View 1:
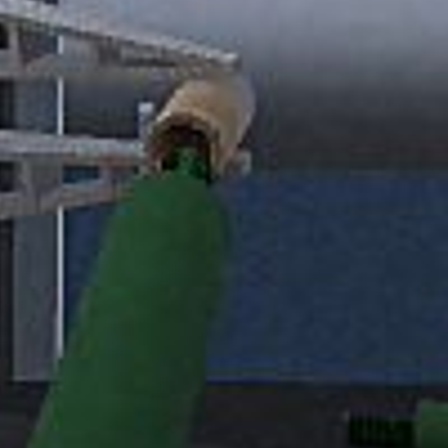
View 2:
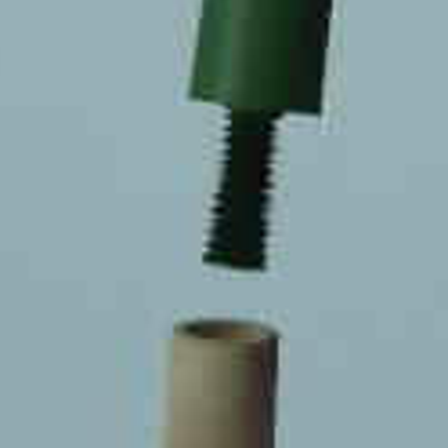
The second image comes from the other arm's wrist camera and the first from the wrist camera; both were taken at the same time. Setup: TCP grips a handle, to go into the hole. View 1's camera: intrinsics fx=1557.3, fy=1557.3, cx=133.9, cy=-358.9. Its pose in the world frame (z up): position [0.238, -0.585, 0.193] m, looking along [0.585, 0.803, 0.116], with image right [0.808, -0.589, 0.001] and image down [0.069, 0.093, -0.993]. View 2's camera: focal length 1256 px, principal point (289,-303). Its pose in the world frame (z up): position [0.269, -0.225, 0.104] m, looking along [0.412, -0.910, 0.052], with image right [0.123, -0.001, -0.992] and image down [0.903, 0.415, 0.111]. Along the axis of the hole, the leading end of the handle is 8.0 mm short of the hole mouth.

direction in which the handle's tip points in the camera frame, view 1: [0.16, -0.10, 0.98]
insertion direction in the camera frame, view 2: [-0.04, 0.97, -0.25]
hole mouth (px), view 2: (224,330)
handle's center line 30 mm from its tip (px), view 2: (261,51)
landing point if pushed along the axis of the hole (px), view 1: (197,157)
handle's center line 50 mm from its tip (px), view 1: (145,317)
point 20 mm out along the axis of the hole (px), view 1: (159,192)
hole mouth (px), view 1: (184,153)
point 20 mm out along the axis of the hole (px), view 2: (232,178)
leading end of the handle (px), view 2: (234,266)
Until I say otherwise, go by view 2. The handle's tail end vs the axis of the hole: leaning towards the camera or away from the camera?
away
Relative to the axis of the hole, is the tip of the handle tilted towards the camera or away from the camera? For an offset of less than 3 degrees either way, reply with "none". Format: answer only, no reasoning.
towards
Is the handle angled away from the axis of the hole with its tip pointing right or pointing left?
left
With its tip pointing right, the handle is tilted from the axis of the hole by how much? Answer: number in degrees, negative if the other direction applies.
-5
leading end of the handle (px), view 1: (187,172)
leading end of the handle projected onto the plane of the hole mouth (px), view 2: (231,326)
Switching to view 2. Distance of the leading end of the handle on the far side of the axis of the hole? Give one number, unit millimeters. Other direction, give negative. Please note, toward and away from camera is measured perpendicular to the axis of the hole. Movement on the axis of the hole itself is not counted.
+2.3
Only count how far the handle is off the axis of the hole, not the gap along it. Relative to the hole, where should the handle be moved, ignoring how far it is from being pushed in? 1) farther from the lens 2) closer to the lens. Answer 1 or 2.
2
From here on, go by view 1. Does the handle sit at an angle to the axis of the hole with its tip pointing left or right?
left
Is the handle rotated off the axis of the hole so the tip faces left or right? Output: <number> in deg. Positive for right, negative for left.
-5
